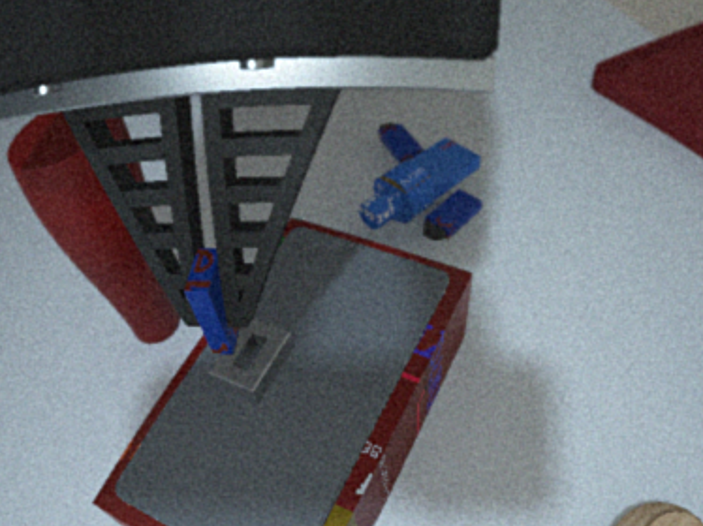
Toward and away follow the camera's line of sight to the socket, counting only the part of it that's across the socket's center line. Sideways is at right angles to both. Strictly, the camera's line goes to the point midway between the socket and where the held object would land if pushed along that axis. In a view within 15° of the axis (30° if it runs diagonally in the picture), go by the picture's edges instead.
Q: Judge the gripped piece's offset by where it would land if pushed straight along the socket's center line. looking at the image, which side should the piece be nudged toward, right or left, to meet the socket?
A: right

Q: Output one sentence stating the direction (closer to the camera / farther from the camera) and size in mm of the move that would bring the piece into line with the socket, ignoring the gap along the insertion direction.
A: Move it 2.3 mm farther from the camera.

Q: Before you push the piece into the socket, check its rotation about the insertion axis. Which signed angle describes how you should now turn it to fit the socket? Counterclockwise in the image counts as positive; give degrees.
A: -21°

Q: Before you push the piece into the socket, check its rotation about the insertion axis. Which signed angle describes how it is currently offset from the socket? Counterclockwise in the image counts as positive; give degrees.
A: +21°

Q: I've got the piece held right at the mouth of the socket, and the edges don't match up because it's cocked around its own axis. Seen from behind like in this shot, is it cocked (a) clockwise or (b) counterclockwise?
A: b
